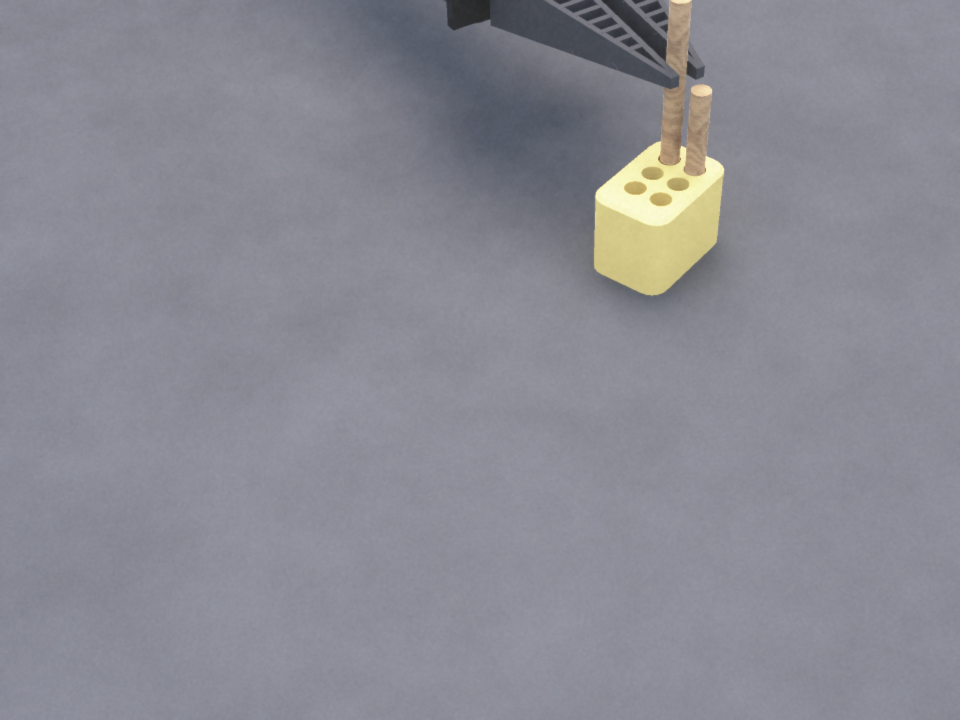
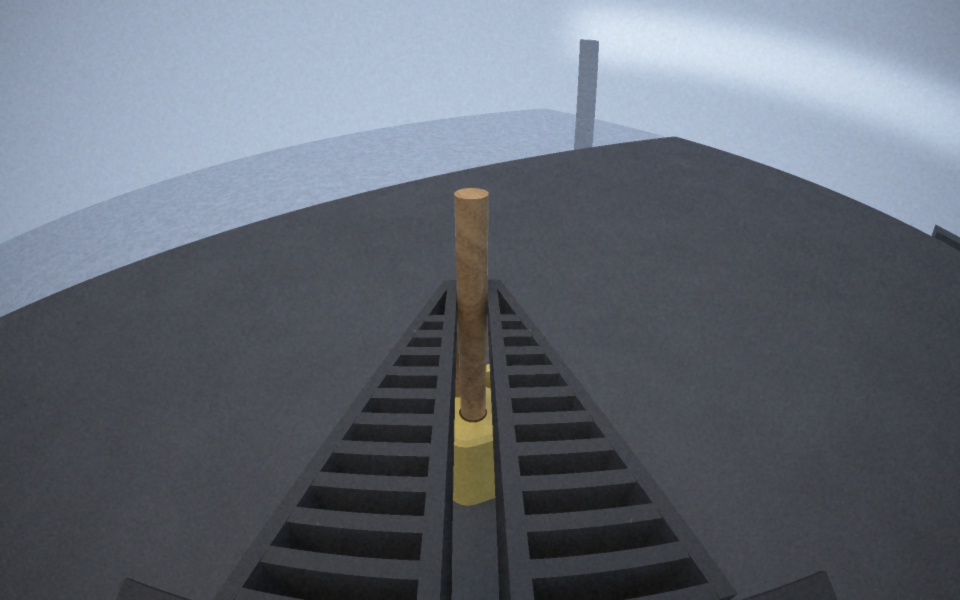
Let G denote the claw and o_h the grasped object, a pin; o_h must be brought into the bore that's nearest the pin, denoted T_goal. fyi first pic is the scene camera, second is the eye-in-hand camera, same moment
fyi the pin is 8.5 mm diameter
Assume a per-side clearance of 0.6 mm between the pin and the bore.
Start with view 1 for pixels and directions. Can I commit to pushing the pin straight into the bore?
Yes. It's lined up and straight, so push it straight in.
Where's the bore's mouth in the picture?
x=669, y=158
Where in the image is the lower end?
x=669, y=159
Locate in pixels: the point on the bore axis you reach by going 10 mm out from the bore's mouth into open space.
x=670, y=139
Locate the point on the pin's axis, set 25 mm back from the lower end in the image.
x=673, y=109
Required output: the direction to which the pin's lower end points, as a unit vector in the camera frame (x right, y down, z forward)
[0.03, 0.72, 0.69]
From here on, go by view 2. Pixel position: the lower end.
x=473, y=411
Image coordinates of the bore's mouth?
x=473, y=412
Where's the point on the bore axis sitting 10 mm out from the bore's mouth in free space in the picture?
x=472, y=391
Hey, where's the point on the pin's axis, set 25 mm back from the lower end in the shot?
x=472, y=356
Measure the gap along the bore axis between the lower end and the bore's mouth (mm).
0
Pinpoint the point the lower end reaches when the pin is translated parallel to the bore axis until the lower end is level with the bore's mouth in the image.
x=473, y=411
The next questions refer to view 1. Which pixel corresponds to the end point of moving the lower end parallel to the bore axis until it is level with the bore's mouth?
x=669, y=159
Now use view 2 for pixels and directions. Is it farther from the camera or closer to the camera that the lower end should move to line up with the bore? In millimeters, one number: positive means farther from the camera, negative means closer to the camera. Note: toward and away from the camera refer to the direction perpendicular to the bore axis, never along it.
0
